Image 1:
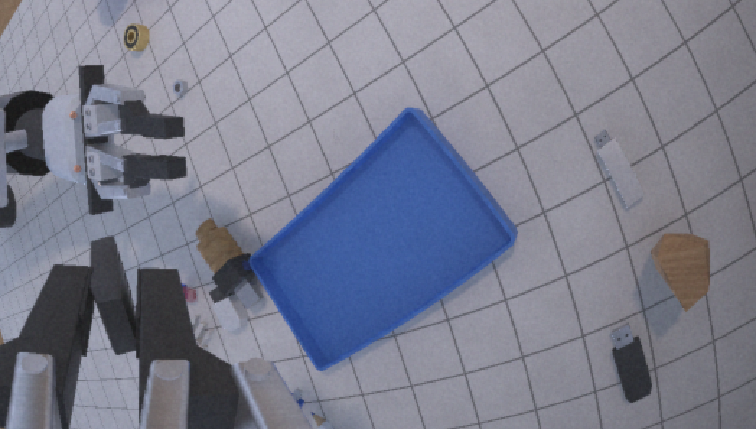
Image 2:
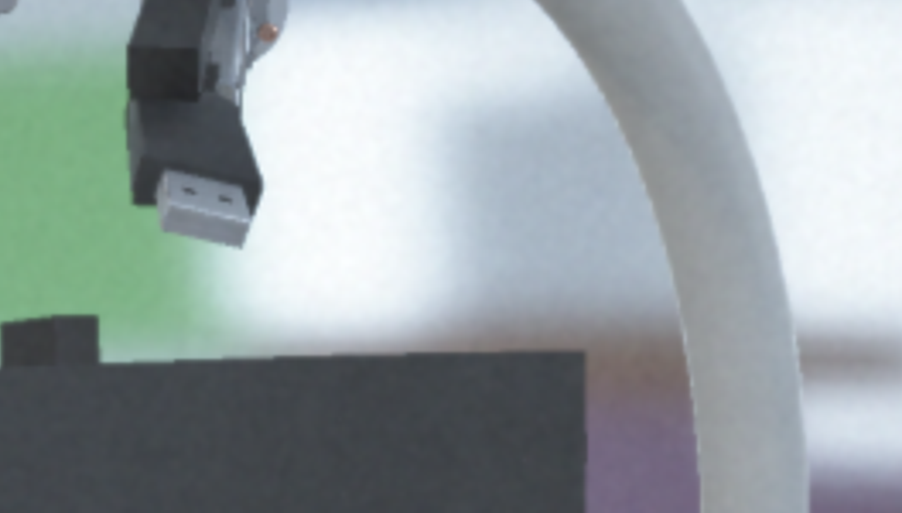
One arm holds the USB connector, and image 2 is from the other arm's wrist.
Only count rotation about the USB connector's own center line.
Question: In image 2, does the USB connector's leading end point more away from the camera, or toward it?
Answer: Toward

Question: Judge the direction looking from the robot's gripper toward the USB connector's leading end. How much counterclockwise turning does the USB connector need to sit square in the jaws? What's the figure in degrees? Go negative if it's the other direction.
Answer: -16
